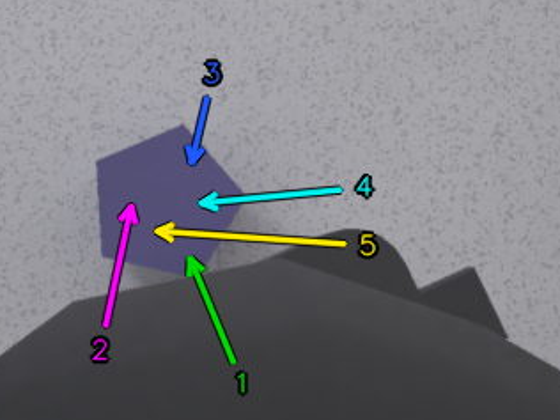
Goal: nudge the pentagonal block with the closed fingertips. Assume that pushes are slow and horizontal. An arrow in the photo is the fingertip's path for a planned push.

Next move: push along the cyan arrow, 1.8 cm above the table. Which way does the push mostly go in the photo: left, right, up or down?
left

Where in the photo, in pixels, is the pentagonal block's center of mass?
(168, 206)

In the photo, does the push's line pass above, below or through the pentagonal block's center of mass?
Through it

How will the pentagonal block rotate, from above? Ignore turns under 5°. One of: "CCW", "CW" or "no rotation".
no rotation
